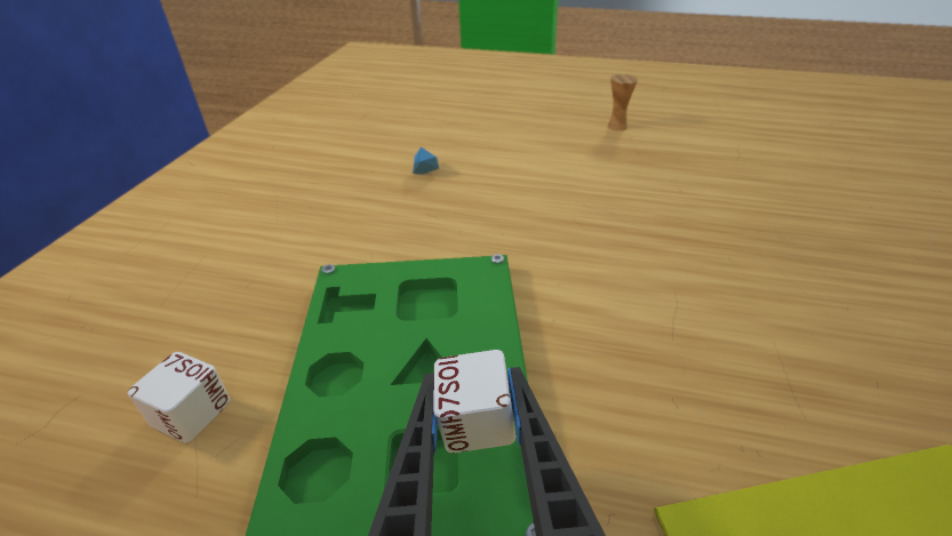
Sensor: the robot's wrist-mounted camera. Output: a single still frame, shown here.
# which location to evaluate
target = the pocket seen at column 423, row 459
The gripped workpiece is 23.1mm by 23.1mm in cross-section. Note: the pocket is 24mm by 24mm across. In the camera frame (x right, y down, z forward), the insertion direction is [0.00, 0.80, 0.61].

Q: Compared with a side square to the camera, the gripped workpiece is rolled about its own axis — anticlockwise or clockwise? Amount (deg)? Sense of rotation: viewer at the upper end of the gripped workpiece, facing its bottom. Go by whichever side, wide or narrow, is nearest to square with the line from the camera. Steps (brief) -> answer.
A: Across its bottom, its midline runs from (446, 423) to (511, 414)
Square to the camera, that would run from (447, 427) to (510, 410)
So it's rolled about 8° clockwise
Final answer: clockwise, 8°
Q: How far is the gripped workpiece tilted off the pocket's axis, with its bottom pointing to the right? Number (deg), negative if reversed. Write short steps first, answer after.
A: Bottom at (479, 418)
20 mm back along its center line: (470, 381)
If it were straight, that would be at (477, 380)
The difference has a component of 7.0 px to the left
At about 3.19 px/mm, that's 7.0 / 3.19 = 2.2 mm
Its upper end leans asin(2.2 / 20) = 6° that way, so its bottom points to the right
Final answer: 6
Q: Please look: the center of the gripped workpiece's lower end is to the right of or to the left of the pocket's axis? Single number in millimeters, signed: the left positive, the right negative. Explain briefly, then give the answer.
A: Bottom at (479, 418), pocket at (423, 459)
Gap along the axis ≈ 19.1 mm
Pushed straight in, it lands at (480, 450)
Its miss has a component of 57.9 px to the right
Scale that way ≈ 2.83 px/mm
Offset = 57.9 / 2.83 = 20.5 mm
Final answer: -20.5
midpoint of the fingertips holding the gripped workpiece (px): (473, 379)
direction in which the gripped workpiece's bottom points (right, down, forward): [0.11, 0.78, 0.61]
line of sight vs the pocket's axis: 32°
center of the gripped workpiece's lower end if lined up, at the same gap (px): (418, 428)
